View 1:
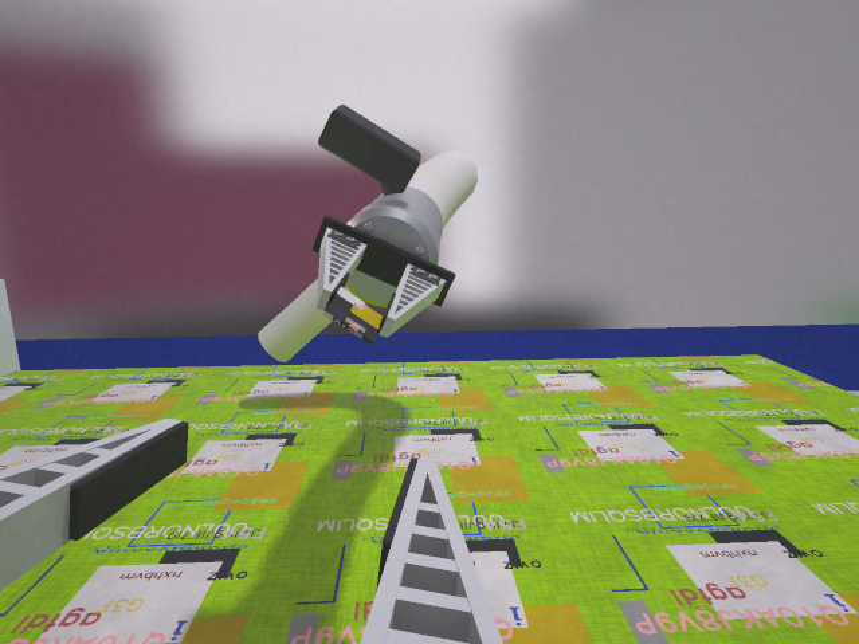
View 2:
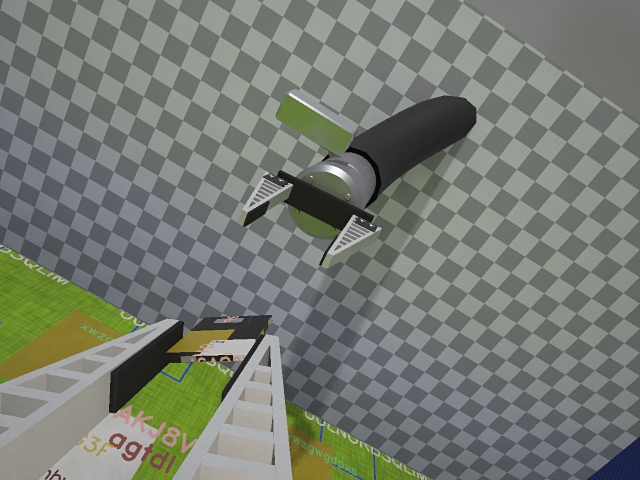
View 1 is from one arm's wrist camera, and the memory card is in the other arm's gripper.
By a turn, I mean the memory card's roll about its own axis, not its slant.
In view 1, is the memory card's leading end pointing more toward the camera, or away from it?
Toward
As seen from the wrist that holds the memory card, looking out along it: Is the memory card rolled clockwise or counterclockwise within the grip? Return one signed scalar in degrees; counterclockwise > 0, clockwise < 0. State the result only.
11.0
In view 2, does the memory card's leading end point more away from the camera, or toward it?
Away
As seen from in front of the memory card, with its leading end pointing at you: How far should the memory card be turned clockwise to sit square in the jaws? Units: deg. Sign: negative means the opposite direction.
-11.0
